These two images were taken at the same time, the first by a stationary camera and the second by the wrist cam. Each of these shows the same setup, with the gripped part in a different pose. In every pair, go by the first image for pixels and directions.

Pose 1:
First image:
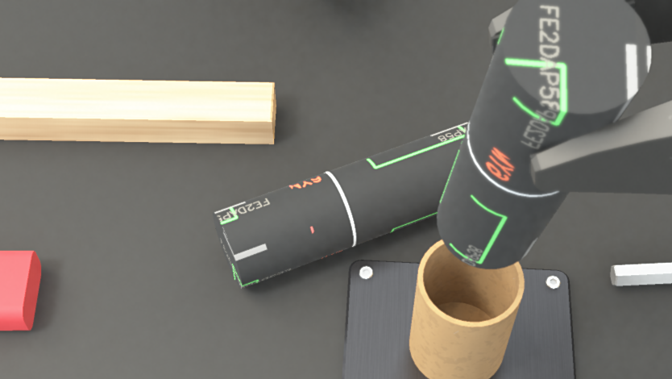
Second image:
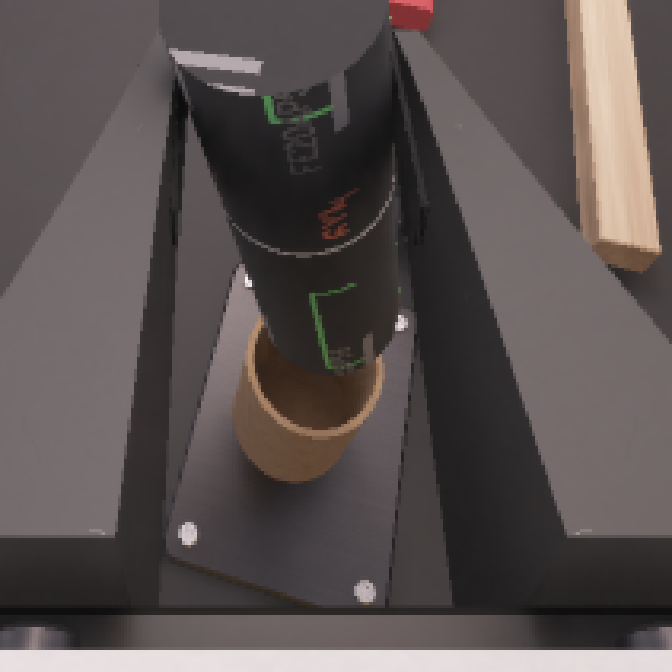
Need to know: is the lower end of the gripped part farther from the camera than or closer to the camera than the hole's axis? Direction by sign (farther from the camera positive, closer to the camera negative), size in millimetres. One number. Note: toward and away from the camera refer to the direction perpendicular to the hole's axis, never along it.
-1.9
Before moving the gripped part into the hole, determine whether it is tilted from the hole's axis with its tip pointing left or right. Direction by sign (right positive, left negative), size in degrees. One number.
-5
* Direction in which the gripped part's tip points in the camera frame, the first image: [-0.05, 0.34, 0.94]
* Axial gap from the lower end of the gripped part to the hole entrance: 32.4 mm

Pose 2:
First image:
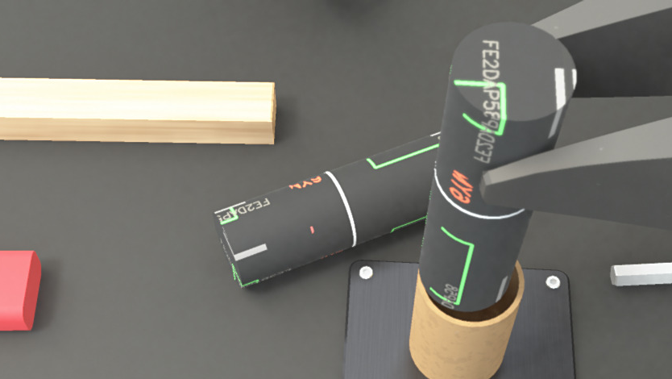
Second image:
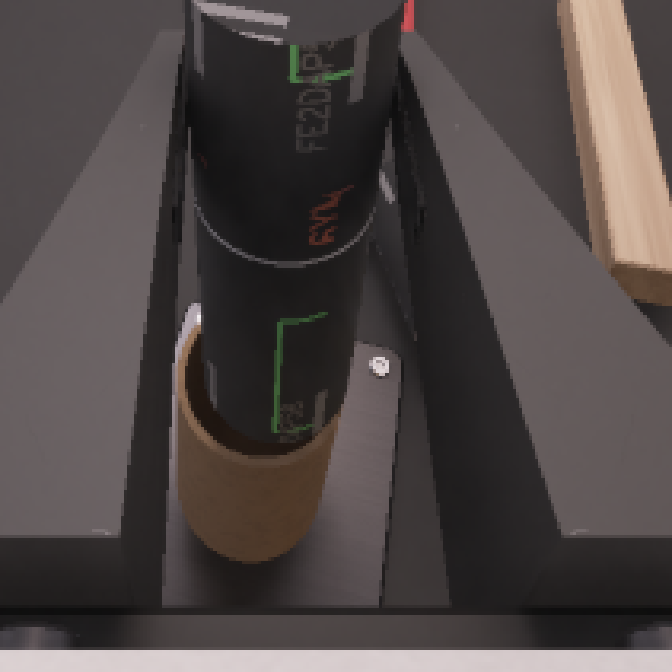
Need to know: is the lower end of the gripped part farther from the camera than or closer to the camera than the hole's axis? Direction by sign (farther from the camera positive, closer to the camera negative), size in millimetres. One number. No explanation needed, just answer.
1.8
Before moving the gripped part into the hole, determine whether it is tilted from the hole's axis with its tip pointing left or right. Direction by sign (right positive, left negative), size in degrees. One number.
-1
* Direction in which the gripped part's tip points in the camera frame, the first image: [-0.03, 0.50, 0.86]
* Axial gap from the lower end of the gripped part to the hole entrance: 0.9 mm

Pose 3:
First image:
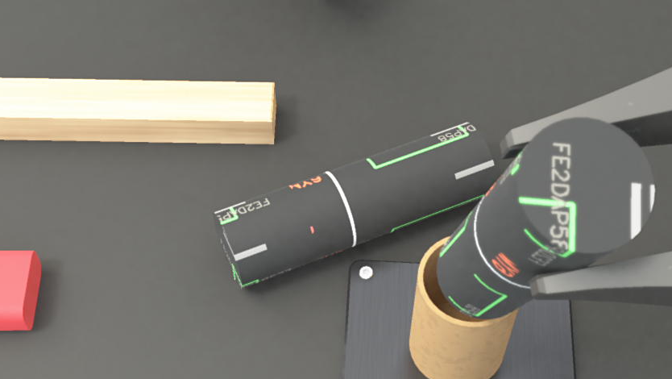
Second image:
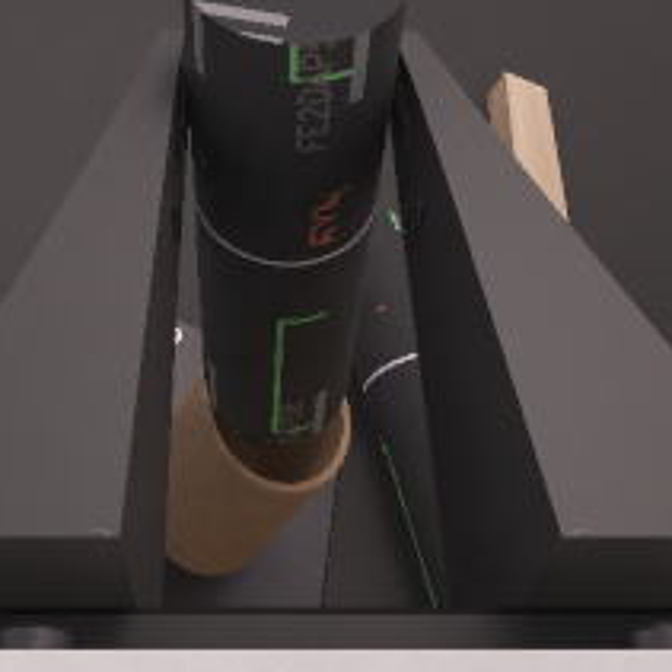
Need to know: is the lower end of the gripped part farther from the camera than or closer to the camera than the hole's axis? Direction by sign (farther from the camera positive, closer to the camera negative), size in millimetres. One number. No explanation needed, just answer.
-4.7
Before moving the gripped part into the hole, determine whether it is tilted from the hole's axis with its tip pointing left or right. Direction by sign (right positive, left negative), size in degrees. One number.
-9
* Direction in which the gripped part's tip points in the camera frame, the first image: [-0.09, 0.23, 0.97]
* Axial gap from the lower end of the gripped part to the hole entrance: 13.5 mm

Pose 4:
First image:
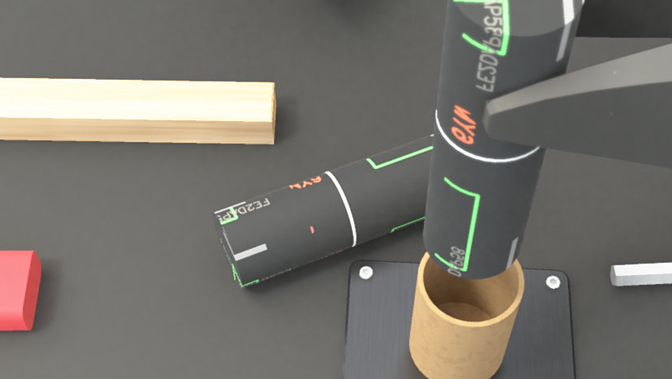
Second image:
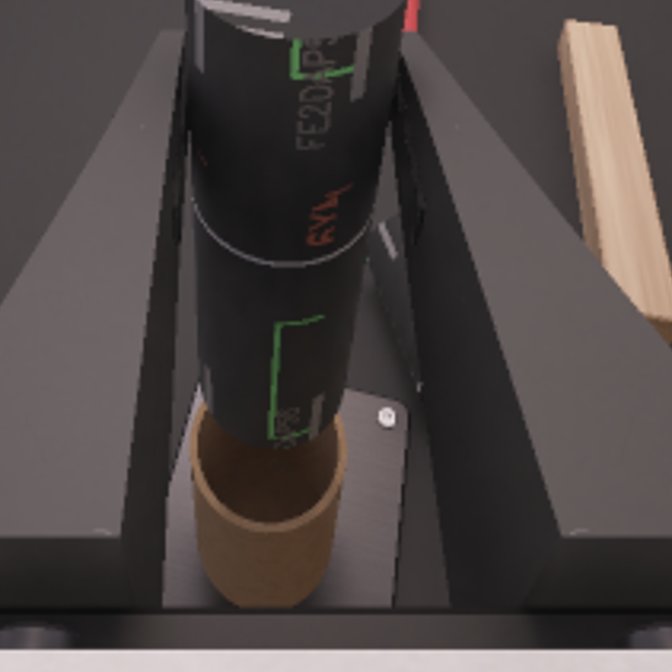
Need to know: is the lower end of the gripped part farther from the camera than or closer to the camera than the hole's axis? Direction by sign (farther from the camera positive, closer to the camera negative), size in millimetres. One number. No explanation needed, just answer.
-0.5
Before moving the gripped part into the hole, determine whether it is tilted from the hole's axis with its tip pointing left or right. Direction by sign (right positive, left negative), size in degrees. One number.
1
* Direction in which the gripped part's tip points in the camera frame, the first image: [0.00, 0.55, 0.84]
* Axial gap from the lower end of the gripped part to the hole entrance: 21.6 mm

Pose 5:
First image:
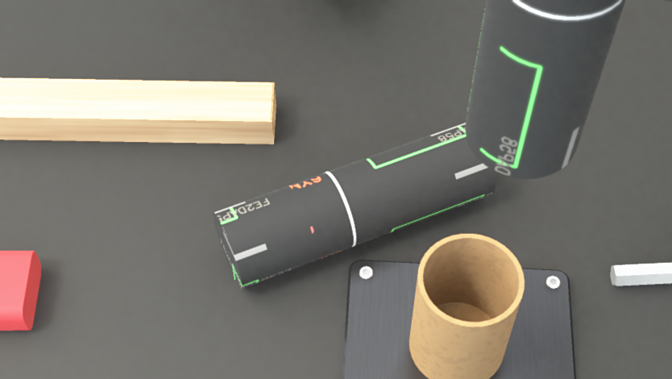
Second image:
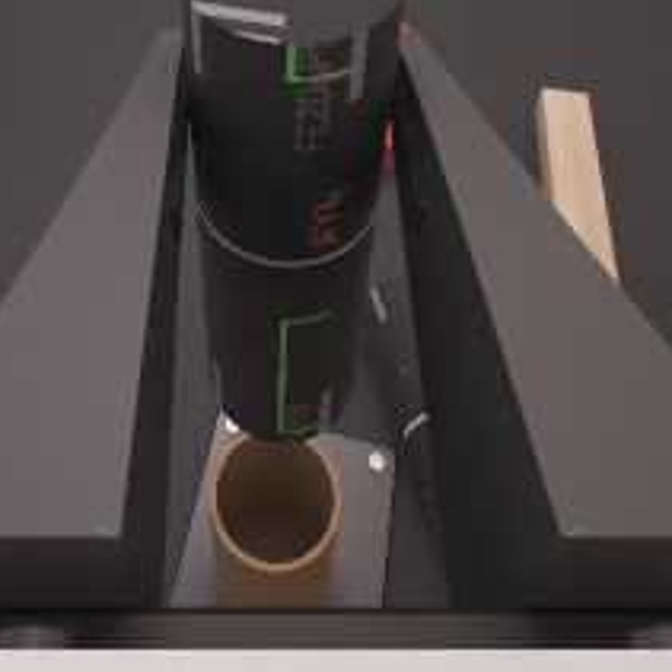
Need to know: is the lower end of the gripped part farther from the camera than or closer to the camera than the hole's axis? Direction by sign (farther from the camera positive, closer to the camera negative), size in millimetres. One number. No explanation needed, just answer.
1.8
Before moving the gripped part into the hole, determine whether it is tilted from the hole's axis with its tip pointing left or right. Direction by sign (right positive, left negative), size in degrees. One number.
0
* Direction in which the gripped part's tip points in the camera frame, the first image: [-0.02, 0.53, 0.85]
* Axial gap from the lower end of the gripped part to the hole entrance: 63.6 mm
